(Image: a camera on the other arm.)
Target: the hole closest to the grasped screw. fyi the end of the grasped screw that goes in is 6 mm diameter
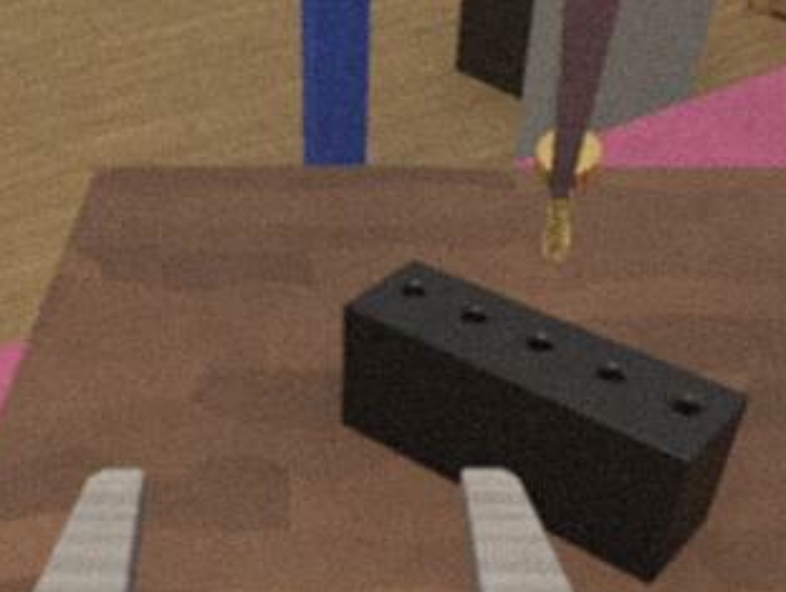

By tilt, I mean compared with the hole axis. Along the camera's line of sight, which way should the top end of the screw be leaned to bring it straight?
Away from the camera
